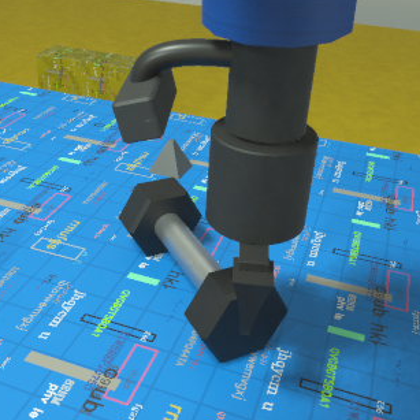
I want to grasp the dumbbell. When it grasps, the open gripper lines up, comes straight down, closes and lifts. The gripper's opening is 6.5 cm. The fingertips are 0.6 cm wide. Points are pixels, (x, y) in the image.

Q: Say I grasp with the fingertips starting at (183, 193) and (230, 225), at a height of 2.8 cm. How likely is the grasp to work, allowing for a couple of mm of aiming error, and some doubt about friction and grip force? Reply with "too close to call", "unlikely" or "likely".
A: unlikely
